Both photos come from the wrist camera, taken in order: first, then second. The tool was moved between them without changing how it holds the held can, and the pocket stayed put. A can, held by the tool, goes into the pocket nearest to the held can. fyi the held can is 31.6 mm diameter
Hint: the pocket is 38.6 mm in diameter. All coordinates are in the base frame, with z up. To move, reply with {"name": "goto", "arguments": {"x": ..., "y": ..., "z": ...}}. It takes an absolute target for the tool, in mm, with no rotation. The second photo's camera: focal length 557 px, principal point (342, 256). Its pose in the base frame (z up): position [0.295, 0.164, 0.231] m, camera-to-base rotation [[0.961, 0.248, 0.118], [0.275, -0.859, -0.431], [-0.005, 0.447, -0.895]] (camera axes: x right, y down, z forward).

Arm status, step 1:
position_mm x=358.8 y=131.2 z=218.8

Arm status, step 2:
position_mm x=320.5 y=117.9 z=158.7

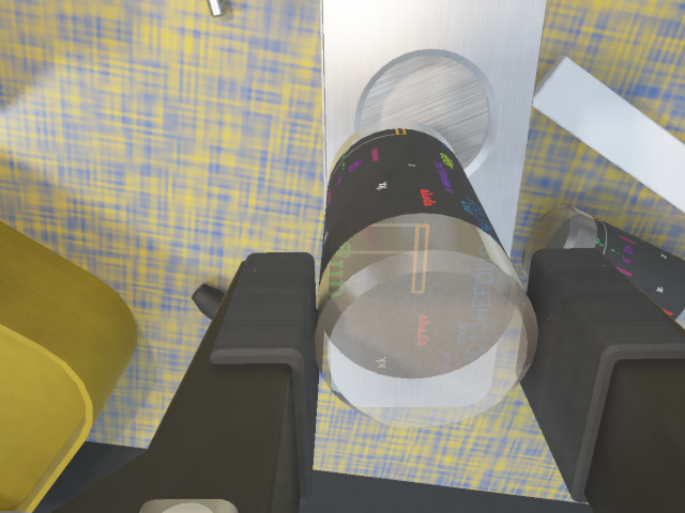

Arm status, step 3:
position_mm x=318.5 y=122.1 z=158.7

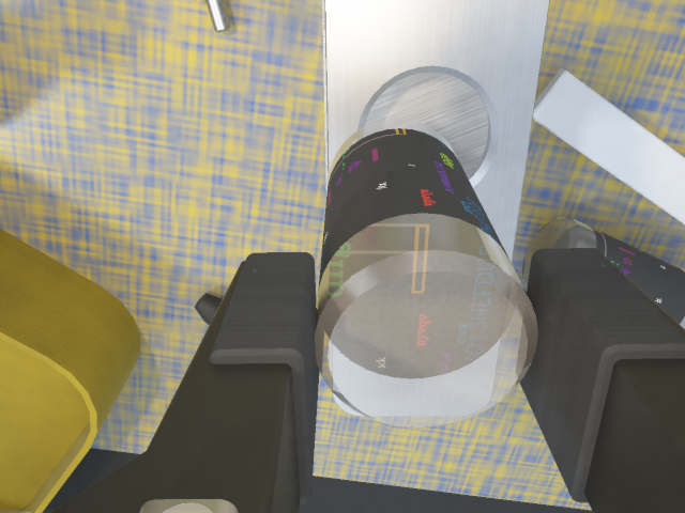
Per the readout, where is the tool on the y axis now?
122.1
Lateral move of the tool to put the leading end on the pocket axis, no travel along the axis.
{"name": "goto", "arguments": {"x": 330.7, "y": 126.3, "z": 158.7}}
